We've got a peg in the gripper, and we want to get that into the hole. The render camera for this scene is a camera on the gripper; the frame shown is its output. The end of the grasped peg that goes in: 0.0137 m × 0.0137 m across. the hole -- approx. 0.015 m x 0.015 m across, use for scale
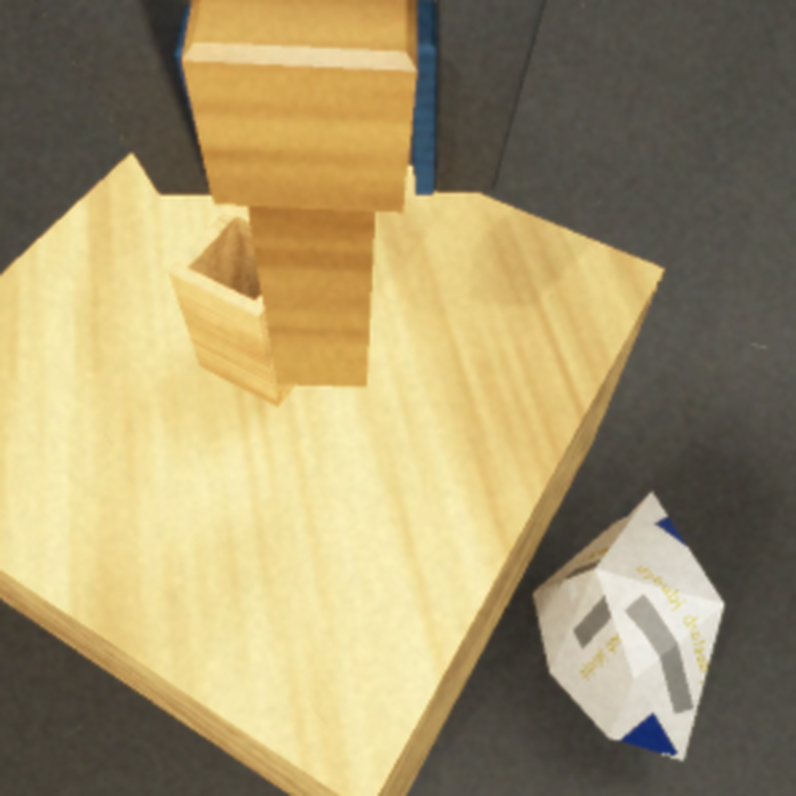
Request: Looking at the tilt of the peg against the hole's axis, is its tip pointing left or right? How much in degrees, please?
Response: 1.4 degrees left
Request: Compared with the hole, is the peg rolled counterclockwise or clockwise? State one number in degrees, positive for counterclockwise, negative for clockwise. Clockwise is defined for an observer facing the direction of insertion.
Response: 29.5
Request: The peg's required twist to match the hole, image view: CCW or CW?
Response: CW
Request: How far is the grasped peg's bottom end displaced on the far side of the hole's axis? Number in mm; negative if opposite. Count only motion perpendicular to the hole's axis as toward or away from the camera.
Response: -30.4
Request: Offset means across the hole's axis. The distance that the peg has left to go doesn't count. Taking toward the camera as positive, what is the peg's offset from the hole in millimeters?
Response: 30.4 mm
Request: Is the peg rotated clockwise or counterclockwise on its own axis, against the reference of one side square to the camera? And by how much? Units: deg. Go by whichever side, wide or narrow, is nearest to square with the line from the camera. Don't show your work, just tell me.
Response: 5.4 degrees clockwise
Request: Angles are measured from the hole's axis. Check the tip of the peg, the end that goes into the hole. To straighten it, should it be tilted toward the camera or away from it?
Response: Toward the camera
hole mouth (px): [244, 255]
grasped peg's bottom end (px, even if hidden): [324, 348]
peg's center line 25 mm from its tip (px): [319, 254]
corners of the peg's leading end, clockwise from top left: [286, 312], [365, 315], [363, 386], [280, 382]
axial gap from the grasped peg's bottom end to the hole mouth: 9.8 mm
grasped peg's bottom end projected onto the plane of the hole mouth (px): [328, 382]
